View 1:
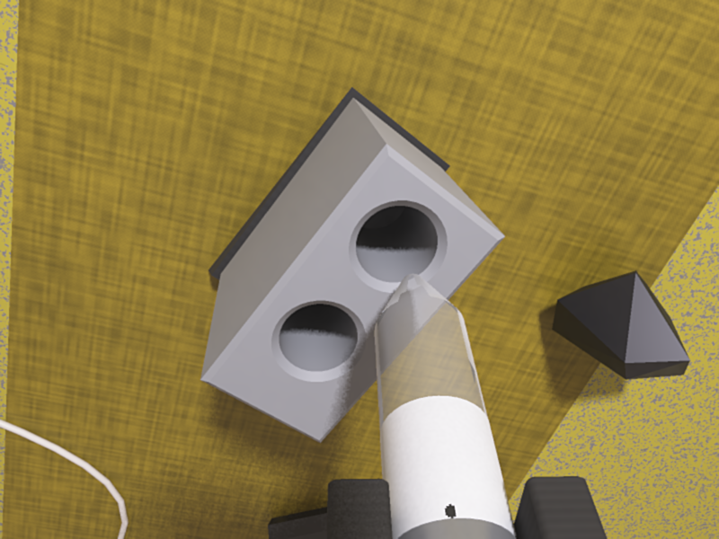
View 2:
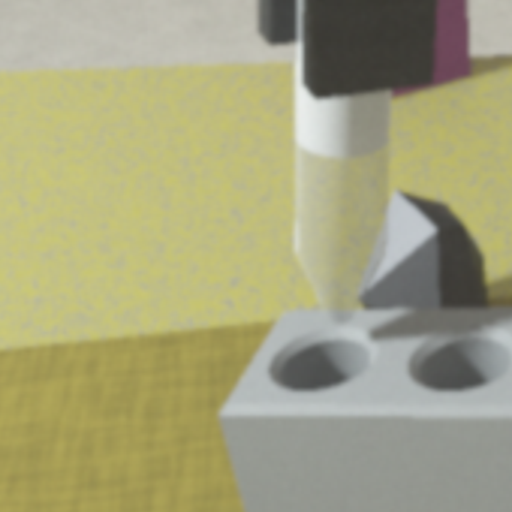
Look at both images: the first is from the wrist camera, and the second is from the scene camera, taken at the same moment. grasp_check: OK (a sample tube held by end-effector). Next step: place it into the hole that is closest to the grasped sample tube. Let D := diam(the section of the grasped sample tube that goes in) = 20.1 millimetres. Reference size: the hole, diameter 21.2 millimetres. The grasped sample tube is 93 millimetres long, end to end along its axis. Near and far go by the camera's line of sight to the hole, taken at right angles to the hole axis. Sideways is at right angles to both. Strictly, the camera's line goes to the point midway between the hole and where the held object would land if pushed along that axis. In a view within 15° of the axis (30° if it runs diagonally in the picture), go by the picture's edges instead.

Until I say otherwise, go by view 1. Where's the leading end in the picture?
(412, 281)
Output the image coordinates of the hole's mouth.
(398, 248)
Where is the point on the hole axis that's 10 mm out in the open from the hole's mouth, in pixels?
(406, 264)
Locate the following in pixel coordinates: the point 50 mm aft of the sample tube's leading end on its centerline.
(437, 451)
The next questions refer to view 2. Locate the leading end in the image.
(339, 318)
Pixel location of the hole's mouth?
(323, 358)
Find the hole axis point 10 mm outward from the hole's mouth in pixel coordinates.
(314, 320)
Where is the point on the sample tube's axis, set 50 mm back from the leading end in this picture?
(344, 119)
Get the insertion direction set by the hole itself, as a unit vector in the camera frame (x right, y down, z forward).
[0.16, 0.92, 0.36]
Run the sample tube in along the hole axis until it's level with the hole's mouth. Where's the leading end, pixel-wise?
(345, 343)
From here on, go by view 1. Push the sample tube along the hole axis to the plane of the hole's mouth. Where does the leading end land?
(406, 270)
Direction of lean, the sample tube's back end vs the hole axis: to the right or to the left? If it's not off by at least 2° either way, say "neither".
Left
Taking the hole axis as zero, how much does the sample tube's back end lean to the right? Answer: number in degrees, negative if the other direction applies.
-10
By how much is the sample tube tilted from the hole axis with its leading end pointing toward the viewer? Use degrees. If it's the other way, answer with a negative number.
8
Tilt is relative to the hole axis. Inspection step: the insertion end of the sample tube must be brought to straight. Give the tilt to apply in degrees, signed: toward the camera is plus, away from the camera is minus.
-8°
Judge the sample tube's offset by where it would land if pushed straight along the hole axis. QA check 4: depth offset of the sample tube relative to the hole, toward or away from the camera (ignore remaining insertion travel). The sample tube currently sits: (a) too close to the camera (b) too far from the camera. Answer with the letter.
b
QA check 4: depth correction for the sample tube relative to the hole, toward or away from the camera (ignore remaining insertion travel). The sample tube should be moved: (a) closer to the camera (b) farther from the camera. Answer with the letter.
a
